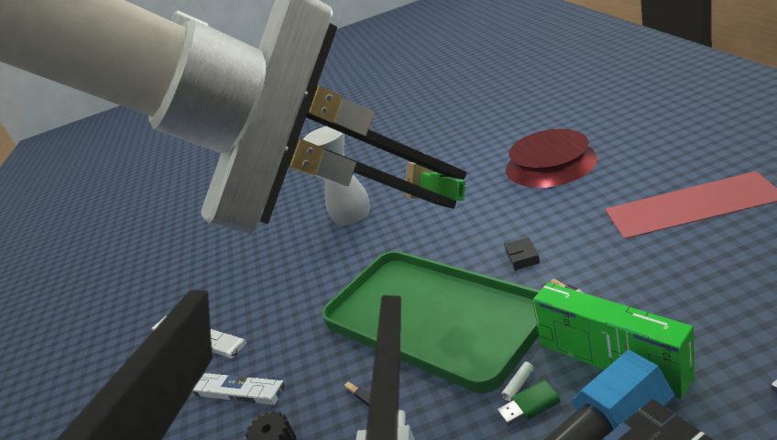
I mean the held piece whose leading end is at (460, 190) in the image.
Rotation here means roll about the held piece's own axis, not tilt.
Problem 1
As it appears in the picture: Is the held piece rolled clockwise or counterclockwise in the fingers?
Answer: Counterclockwise
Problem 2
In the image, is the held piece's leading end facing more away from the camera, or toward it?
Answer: Toward
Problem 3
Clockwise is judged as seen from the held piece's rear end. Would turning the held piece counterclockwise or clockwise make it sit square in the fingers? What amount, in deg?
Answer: 18° counterclockwise
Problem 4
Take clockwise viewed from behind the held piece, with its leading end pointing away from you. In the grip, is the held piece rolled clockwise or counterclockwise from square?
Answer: Clockwise
